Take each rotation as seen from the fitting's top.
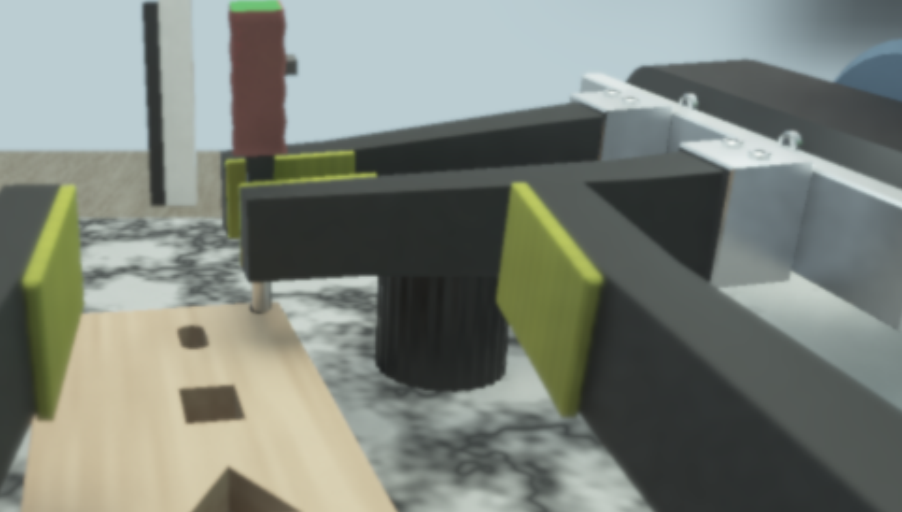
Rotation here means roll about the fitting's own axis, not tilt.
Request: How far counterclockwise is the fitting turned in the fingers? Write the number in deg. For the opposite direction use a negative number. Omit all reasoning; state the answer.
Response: -8
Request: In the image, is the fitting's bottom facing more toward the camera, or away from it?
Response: away
